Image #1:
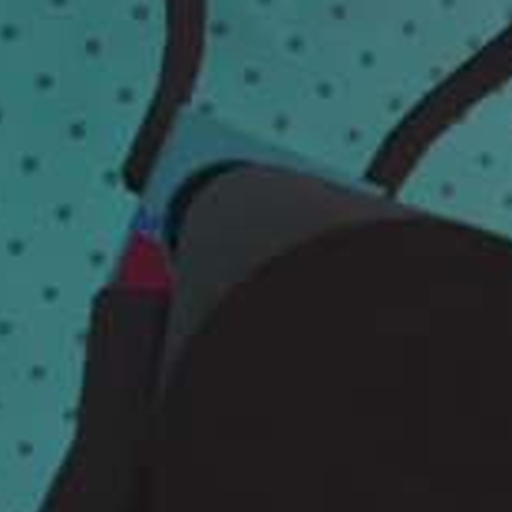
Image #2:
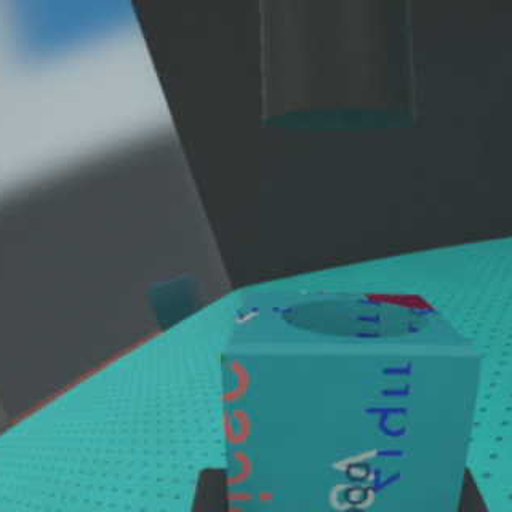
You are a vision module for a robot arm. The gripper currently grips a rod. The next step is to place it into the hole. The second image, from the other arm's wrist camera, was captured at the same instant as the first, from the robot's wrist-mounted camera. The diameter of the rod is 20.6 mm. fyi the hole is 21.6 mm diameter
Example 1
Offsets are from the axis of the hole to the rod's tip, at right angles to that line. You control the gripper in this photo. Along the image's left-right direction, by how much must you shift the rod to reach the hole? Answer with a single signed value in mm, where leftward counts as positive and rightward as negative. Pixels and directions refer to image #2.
-3 mm

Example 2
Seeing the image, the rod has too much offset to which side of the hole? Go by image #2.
The left

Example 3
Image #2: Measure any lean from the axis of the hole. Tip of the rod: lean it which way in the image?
Left

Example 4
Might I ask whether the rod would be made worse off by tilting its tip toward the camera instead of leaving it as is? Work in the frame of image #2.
Yes

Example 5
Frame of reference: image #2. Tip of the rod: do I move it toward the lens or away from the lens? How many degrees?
Away from the lens, 3°

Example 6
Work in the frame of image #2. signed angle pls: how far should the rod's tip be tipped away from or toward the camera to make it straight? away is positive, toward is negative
+3°
